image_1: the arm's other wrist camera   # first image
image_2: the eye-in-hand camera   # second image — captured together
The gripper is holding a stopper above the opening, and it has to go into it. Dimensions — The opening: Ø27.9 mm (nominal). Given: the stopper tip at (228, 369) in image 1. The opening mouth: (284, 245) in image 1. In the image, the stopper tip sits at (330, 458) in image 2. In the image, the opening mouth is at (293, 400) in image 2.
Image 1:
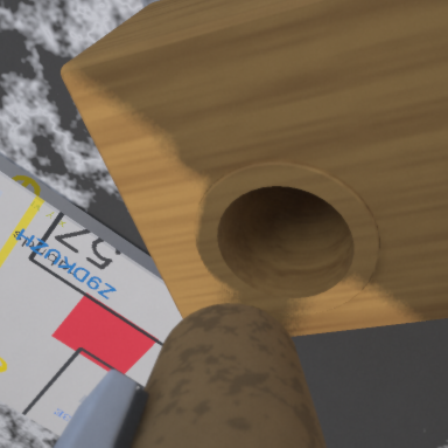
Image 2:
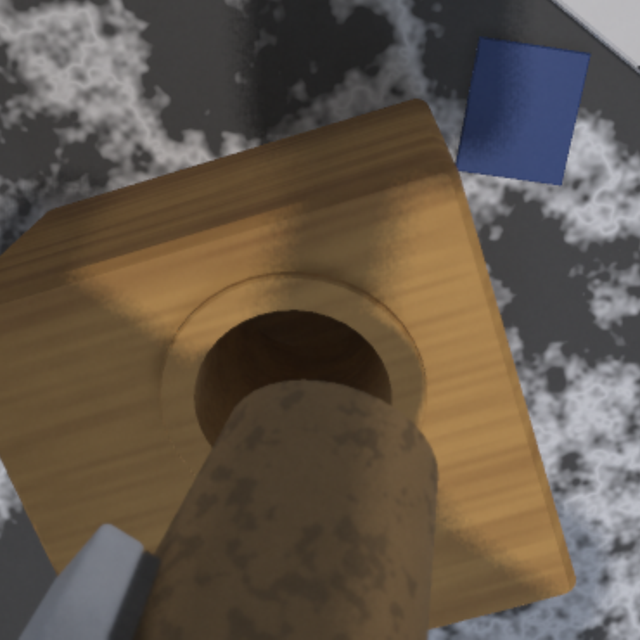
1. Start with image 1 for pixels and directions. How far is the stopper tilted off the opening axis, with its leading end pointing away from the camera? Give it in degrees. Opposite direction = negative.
20

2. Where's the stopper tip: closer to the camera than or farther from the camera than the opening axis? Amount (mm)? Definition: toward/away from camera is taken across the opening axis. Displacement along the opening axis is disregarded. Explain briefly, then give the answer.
Image 1: leading end at (228, 369), opening at (284, 245)
Image 2: leading end at (330, 458), opening at (293, 400)
Let g be the gap along the axis, d the offset away from image 1's camera, and s the offset to the right in image 1
s ≈ -3.9 mm
In image 1 it looks 22.5 mm out along the axis: 0.63 g + 0.78 d + 0.02 s = 22.5
In image 2 it looks 5.7 mm out along the axis: 0.51 g - 0.85 d - 0.1 s = 5.7
Solving: g = 25.0 mm, d = 8.8 mm
=> 8.8 mm farther

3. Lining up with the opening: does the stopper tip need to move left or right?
right

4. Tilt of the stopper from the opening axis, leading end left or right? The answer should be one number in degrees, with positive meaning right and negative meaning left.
-8
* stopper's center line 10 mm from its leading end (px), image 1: (226, 406)
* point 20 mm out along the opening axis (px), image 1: (266, 317)
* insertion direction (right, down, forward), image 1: [0.16, -0.45, 0.88]
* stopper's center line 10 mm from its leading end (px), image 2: (306, 538)
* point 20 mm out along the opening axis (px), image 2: (282, 489)
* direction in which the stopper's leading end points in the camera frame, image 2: [0.21, -0.54, 0.82]
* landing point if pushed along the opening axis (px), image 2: (334, 351)
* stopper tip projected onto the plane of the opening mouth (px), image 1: (257, 271)

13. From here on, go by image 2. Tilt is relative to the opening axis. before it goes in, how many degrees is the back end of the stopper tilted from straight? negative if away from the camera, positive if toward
-19°

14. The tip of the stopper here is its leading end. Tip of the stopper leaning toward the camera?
Yes

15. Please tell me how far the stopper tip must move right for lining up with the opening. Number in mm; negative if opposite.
-5.1
